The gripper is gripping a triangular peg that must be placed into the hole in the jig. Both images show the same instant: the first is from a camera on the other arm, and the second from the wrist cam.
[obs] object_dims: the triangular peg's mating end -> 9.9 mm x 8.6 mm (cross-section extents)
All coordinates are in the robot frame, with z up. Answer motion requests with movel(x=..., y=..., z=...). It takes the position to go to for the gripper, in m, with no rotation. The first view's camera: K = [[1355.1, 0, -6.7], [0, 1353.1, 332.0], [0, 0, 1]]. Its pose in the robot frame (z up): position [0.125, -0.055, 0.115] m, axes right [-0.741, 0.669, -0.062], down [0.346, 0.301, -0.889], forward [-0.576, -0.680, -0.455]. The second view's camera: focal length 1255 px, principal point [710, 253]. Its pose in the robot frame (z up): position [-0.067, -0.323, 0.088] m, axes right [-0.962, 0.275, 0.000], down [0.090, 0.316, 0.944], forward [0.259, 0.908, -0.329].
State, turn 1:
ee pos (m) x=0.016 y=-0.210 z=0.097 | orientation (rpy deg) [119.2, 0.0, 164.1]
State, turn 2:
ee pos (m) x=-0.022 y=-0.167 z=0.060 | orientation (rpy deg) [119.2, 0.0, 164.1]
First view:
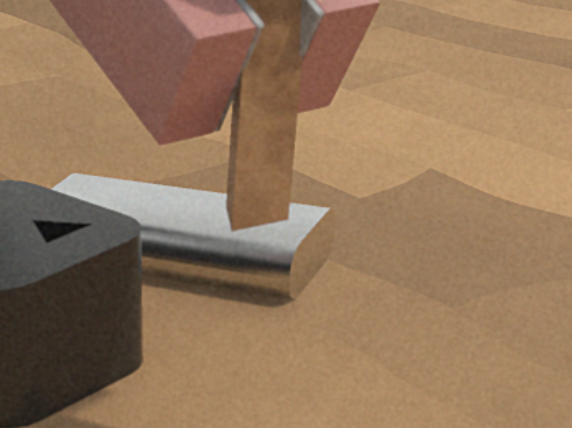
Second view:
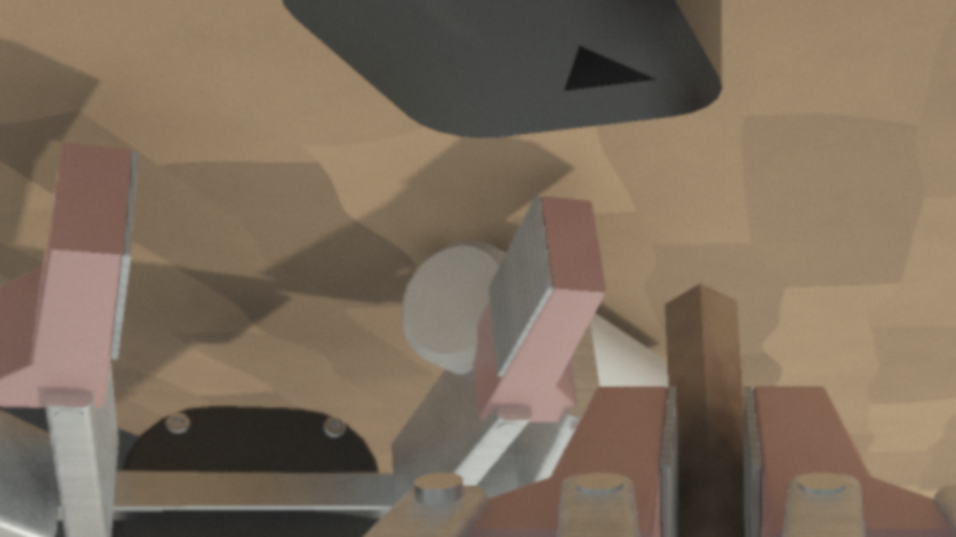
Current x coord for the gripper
-0.022 m
